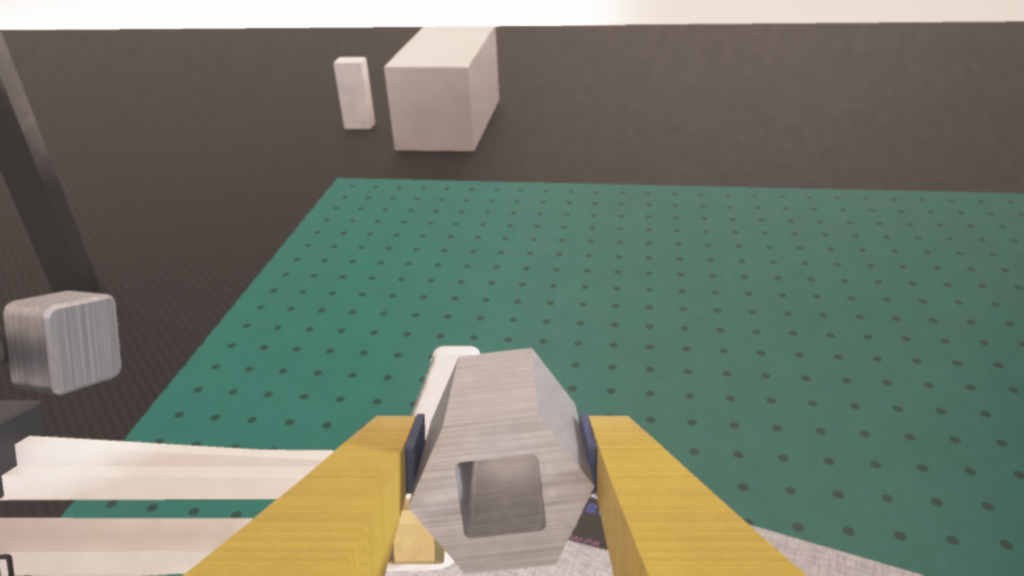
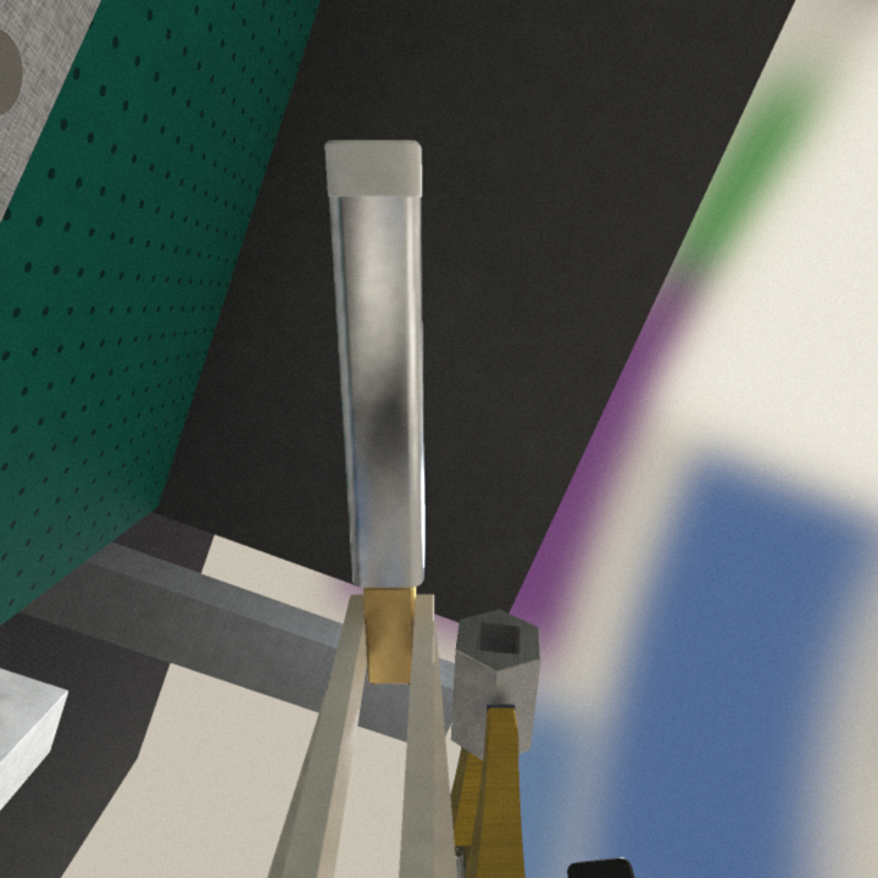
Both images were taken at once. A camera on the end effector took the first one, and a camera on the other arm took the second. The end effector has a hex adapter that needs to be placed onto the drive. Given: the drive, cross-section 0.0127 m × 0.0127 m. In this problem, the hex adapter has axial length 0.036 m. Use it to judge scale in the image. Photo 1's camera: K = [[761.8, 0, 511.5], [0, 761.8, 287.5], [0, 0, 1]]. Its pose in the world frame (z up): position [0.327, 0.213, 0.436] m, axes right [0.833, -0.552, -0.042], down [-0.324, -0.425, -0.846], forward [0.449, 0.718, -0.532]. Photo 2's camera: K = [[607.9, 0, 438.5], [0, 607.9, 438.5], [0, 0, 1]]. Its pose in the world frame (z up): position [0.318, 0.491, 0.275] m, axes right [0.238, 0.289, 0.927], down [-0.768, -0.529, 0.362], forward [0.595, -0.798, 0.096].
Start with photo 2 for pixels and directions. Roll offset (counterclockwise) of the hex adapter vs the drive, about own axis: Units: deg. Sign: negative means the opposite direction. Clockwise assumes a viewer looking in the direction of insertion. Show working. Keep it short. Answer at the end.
Across its leading end, its midline runs from (457, 633) to (540, 642)
Matched to the drive, that would run from (457, 636) to (539, 639)
So it's rolled about 7° counterclockwise
Answer: 7
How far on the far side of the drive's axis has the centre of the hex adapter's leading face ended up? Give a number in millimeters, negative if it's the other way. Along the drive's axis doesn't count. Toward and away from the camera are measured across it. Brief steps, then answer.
Photo 2: leading end at (498, 638), drive at (393, 671)
Photo 1: leading end at (502, 411), drive at (414, 542)
Let g be the gap along the axis, d the offset away from photo 2's camera, and s the offset to the right in photo 2
s ≈ 30.7 mm
In photo 2 it looks -7.6 mm out along the axis: 0.74 g - 0.67 d + 0.08 s = -7.6
In photo 1 it looks 11.1 mm across the axis (right is positive): 0.96 d - 0.26 s = 11.1
Solving: g = 4.4 mm, d = 19.9 mm
Answer: 19.9
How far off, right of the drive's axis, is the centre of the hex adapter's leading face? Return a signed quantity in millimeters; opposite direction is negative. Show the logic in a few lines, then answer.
Leading end at (498, 638), drive at (393, 671)
Gap along the axis ≈ 4.4 mm
Pushed straight on, it lands at (499, 626)
Its miss has a component of 105.2 px right
Scale that way ≈ 3.43 px/mm
Offset = 105.2 / 3.43 = 30.7 mm
Answer: 30.7
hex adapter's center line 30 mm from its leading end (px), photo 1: (501, 478)
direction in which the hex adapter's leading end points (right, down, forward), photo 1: [0.00, -0.21, 0.98]
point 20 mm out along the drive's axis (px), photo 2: (395, 726)
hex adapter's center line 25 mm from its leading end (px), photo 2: (493, 700)
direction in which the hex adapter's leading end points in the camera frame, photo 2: [0.03, -0.93, -0.37]
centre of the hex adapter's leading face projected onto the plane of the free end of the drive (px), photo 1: (503, 404)
